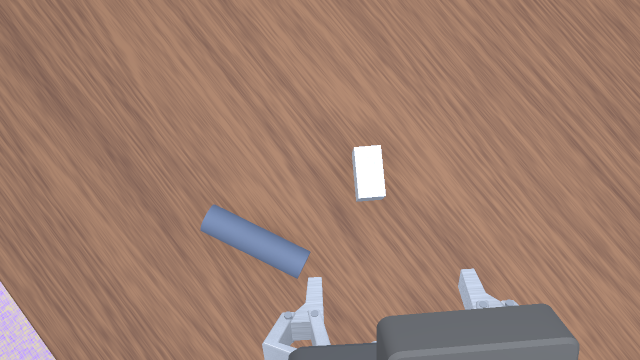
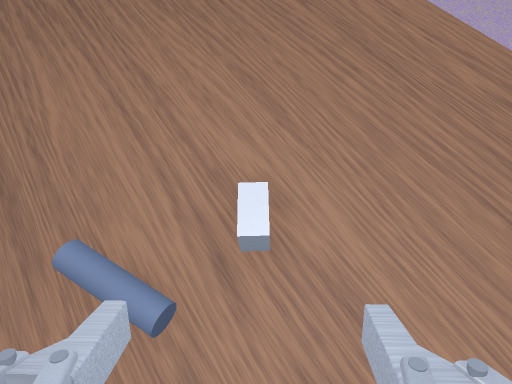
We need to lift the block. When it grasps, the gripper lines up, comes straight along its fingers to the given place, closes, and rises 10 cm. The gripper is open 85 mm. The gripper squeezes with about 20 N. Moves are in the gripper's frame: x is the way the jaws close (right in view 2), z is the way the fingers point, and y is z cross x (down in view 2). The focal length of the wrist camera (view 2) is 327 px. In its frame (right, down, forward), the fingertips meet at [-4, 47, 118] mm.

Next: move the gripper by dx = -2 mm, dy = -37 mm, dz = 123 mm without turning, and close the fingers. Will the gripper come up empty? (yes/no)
yes

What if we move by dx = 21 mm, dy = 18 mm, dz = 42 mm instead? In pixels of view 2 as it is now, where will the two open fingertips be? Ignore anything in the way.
[208, 296] and [379, 298]

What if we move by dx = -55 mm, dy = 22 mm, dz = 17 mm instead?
[30, 335] and [219, 339]

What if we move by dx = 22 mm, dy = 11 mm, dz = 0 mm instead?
[189, 346] and [421, 351]

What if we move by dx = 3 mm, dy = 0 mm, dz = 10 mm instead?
[145, 304] and [363, 307]

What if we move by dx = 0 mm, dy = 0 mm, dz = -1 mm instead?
[127, 321] and [363, 325]

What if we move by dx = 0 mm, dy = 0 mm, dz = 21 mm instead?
[149, 288] and [349, 291]

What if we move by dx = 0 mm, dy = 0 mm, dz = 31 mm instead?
[157, 276] and [344, 278]
